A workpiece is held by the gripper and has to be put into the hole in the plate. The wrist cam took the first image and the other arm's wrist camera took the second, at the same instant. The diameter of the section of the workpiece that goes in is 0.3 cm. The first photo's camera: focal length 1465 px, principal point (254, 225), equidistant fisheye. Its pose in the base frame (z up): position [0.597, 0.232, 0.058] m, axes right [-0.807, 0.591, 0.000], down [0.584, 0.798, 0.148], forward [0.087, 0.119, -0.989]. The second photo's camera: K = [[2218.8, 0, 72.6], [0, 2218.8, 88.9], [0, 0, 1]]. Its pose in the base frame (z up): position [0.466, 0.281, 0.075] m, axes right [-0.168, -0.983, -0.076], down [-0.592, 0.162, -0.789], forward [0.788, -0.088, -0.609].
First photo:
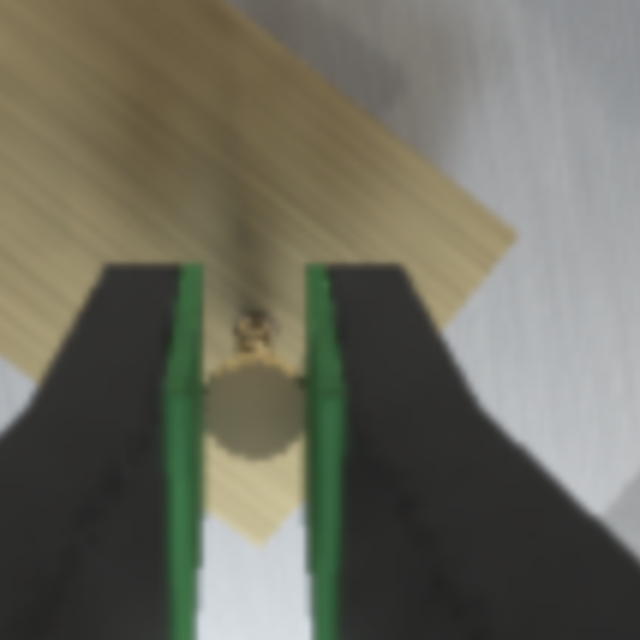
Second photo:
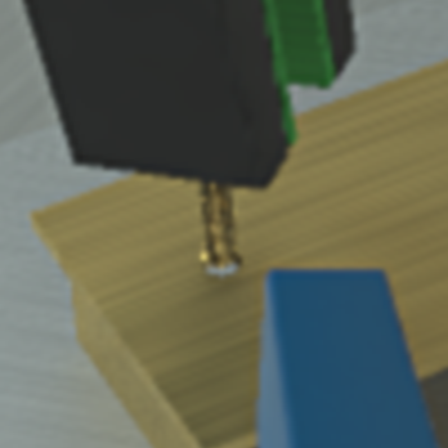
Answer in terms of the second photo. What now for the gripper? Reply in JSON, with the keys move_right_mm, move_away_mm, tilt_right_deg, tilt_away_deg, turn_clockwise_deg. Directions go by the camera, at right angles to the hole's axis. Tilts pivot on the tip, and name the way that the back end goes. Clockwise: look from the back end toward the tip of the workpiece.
{"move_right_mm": 0.1, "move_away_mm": -0.2, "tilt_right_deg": 0, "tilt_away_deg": 0, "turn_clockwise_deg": 0}
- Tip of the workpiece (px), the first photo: (254, 333)
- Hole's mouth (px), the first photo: (255, 330)
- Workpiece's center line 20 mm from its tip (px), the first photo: (255, 397)
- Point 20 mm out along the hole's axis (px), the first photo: (256, 393)
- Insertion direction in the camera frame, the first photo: [0.00, -0.15, 0.99]
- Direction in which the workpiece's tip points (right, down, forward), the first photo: [0.00, -0.15, 0.99]
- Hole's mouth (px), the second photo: (221, 261)
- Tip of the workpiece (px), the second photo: (220, 258)
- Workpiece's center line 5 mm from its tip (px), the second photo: (218, 217)
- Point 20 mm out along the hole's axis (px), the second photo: (213, 86)
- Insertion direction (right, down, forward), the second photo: [0.08, 0.79, 0.61]
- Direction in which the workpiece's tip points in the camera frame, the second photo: [0.08, 0.79, 0.61]
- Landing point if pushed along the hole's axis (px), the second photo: (220, 259)
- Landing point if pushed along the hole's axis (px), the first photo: (254, 332)
